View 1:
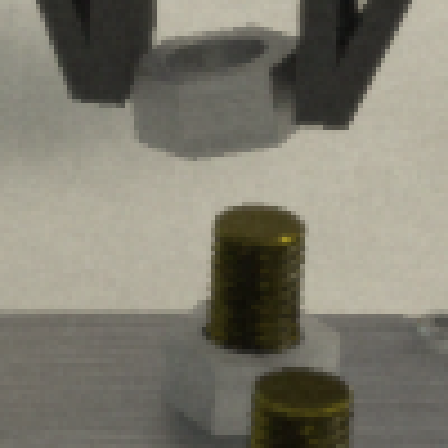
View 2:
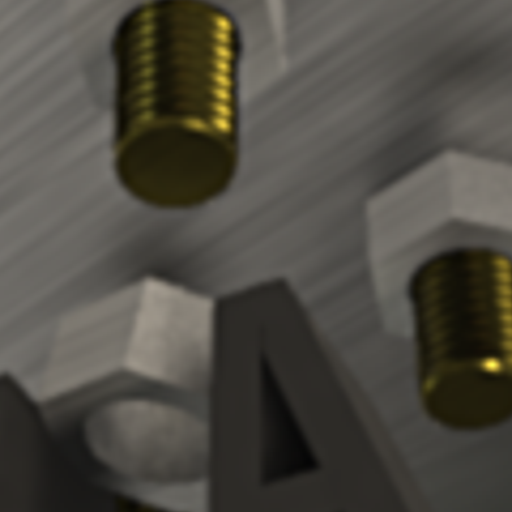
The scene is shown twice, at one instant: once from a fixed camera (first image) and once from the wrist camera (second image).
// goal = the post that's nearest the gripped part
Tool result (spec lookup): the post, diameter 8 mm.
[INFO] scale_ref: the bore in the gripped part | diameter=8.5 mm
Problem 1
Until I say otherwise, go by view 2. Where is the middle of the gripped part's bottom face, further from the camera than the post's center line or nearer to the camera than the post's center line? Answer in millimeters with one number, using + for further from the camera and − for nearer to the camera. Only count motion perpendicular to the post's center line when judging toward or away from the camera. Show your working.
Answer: View 2: leading end at (176, 353), post at (175, 167)
View 1: leading end at (227, 130), post at (259, 221)
Let g be the gap along the axis, d the offset away from view 2's camera, and s the offset to the right in view 2
s ≈ 0.2 mm
In view 2 it looks 11.1 mm out along the axis: 0.71 g + 0.71 d = 11.1
In view 1 it looks 7.4 mm out along the axis: 0.91 g - 0.34 d - 0.25 s = 7.4
Solving: g = 10.2 mm, d = 5.4 mm
Answer: 5.4
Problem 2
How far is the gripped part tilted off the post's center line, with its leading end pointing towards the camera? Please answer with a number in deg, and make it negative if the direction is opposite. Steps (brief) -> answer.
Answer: If it were straight, the gripped part would be seen about 50° from end-on
It's seen about 54° from end-on
Its back end leans 54 - 50 = 4° further from the camera, so its leading end points nearer to the camera
Answer: 4
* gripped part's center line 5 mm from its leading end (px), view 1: (218, 74)
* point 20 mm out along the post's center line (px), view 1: (272, 4)
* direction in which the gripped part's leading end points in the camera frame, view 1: [0.22, 0.93, 0.28]
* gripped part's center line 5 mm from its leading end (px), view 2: (159, 419)
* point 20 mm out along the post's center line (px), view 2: (172, 425)
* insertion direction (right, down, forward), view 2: [0.02, -0.85, 0.52]
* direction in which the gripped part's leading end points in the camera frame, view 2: [0.22, -0.86, 0.45]
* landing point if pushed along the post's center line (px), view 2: (178, 229)
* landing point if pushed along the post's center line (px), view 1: (221, 241)
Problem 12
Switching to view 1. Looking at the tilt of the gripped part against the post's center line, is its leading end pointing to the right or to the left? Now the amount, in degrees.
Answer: right, 11°
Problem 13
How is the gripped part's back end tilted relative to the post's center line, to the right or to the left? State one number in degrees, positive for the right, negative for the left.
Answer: -11
